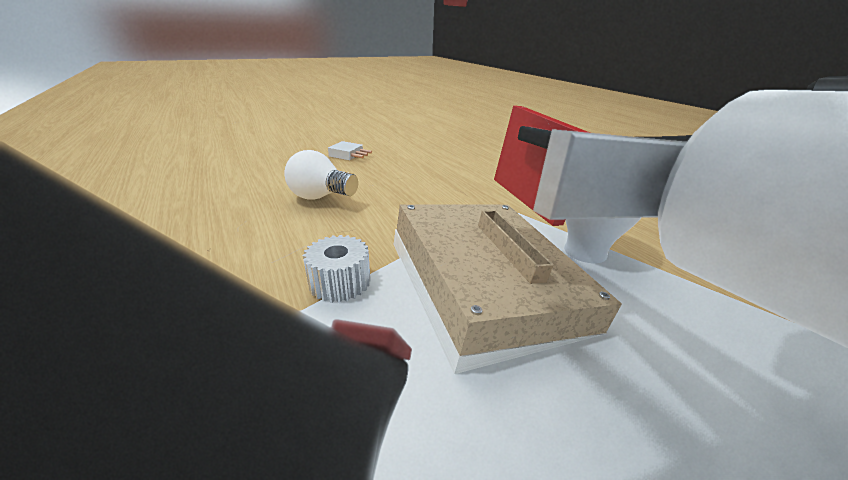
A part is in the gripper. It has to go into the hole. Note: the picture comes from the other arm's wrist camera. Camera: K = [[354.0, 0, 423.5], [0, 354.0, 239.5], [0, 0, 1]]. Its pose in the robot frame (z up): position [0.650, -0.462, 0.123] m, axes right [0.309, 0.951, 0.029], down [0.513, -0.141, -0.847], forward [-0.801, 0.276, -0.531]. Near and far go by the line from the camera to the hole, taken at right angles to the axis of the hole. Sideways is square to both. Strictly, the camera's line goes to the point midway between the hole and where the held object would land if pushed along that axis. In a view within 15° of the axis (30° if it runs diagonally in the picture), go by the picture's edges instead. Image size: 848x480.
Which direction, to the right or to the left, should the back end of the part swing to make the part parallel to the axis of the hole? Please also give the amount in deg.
0°
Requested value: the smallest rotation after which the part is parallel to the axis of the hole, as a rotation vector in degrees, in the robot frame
[0, 0, 0]
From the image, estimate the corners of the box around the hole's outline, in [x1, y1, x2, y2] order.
[484, 211, 550, 264]
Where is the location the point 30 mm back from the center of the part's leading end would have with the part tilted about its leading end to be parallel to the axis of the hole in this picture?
[544, 137]
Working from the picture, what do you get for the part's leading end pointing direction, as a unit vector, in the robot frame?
[0.00, -0.13, -0.99]
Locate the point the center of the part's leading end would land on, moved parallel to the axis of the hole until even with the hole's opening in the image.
[513, 234]
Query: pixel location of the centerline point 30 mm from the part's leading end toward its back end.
[544, 137]
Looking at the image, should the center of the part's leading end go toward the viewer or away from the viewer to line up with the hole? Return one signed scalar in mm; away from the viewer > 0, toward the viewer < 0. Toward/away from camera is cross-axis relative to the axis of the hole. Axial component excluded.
-0.1
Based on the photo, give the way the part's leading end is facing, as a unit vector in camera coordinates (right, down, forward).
[-0.15, 0.86, 0.49]
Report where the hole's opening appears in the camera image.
[513, 234]
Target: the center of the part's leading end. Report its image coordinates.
[524, 200]
